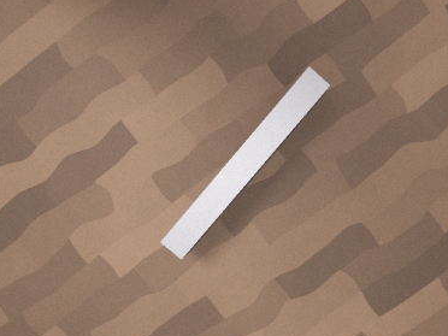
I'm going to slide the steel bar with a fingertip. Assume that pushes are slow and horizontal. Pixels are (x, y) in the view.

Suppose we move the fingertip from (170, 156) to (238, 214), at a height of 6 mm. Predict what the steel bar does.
It slides, and turns counterclockwise by about 30° (seen from above).
